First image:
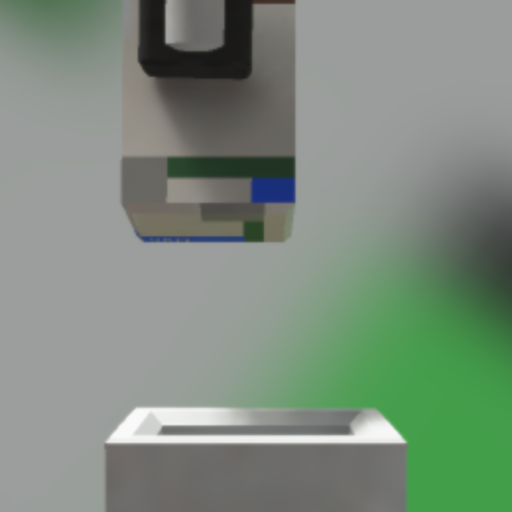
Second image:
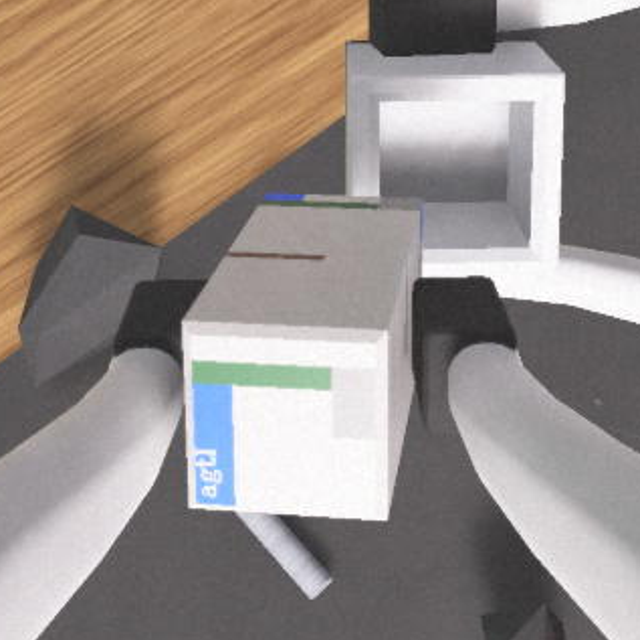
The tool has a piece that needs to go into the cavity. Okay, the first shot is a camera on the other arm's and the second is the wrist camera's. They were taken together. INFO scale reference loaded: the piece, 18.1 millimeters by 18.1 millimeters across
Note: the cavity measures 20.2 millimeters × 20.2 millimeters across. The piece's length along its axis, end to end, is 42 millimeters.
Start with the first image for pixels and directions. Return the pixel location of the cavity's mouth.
x=256, y=422
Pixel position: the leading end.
x=211, y=228
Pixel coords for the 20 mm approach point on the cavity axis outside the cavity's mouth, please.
x=256, y=222
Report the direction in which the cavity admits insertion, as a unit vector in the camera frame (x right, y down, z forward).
[0.00, 1.00, 0.09]
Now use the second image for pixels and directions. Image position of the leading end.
x=345, y=267
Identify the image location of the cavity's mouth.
x=457, y=179
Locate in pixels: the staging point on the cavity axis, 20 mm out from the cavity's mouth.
x=476, y=225
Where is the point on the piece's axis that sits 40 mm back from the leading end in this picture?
x=287, y=416
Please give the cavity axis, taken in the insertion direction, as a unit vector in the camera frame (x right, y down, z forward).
[-0.02, -0.25, 0.97]
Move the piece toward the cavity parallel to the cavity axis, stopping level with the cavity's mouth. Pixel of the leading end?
x=340, y=217
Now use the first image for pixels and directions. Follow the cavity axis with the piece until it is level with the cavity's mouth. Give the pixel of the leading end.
x=211, y=407
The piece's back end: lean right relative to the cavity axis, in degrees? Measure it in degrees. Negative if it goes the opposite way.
0
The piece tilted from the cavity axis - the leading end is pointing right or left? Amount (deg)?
0°
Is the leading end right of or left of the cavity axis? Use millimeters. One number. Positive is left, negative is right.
4.7
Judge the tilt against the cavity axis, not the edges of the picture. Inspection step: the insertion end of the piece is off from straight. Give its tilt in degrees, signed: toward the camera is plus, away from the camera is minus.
9°
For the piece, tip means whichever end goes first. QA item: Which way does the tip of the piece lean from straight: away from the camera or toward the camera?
The tip leans 9° toward the camera.
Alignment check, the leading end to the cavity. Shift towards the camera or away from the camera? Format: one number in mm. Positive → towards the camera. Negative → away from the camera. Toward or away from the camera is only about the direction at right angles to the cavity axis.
15.3
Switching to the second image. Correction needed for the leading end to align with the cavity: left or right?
Right
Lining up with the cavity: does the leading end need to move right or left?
Right
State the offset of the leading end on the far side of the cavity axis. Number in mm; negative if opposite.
1.3
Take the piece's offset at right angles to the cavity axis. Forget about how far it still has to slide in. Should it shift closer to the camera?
Yes
